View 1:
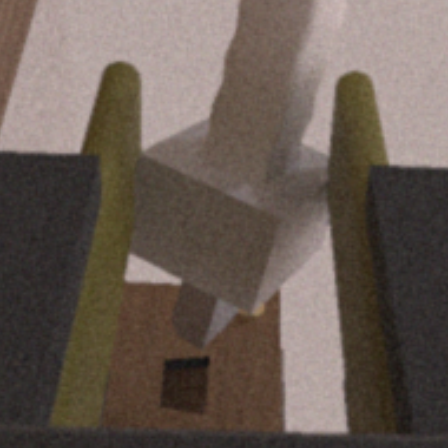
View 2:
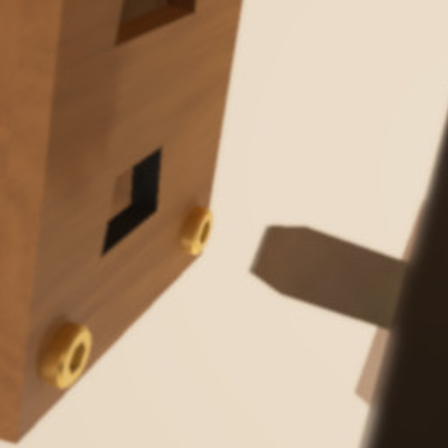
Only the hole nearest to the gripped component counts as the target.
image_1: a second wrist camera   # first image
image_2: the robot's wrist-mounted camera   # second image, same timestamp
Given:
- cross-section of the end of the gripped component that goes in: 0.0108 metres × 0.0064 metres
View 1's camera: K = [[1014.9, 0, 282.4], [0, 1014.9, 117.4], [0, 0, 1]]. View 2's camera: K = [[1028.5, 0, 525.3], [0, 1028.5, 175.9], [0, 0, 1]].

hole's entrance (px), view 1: (185, 383)
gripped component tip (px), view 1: (199, 332)
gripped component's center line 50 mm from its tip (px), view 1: (288, 26)
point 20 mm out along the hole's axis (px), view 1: (189, 293)
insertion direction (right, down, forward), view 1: [-0.09, 0.82, 0.57]
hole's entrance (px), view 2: (135, 197)
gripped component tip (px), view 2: (259, 249)
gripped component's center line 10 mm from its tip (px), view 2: (362, 284)
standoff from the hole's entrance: 12.0 mm
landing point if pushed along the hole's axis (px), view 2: (132, 215)
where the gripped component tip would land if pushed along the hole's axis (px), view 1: (196, 384)

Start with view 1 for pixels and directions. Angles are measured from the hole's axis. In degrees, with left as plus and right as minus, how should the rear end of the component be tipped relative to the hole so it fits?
+11°

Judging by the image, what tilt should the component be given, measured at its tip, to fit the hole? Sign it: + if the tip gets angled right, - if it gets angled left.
11°

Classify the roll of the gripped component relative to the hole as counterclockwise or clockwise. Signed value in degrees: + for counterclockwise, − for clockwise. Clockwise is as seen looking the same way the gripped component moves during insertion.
-28

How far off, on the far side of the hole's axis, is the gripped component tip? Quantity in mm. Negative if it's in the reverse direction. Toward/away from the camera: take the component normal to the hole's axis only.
-0.1

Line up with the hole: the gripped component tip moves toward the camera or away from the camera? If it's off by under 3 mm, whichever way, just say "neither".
neither

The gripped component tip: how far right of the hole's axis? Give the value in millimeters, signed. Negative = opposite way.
1.8

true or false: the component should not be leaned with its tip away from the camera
false

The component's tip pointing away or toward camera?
toward
